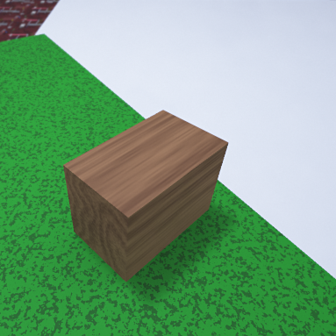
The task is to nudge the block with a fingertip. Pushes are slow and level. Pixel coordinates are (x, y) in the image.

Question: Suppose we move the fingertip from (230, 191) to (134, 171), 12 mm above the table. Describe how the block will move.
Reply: It slides, and turns counterclockwise by about 40° (seen from above).
